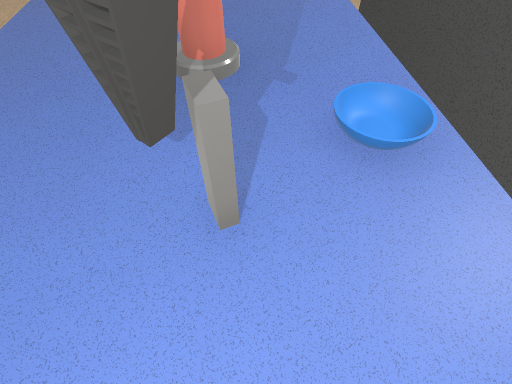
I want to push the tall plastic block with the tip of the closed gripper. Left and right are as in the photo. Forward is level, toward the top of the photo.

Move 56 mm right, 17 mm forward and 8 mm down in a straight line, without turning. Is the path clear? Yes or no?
No
